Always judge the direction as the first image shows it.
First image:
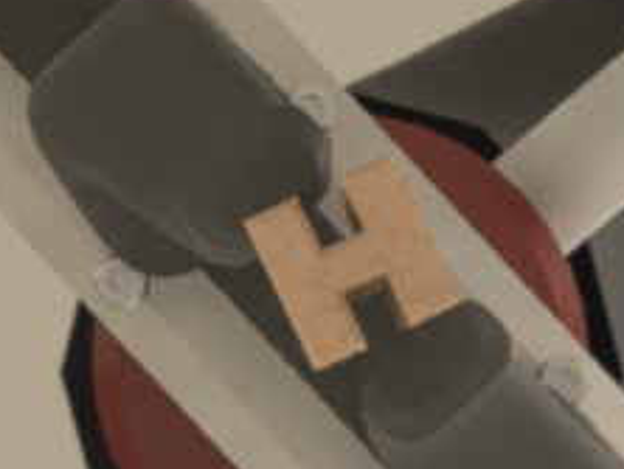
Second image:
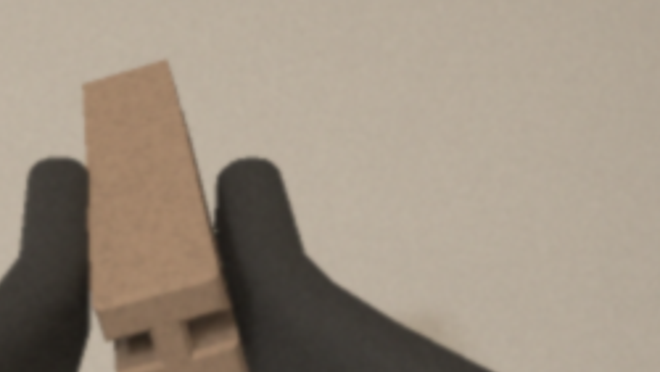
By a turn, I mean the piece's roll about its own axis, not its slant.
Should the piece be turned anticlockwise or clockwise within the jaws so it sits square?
Anticlockwise
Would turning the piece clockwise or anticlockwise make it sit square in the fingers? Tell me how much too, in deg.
17 deg anticlockwise
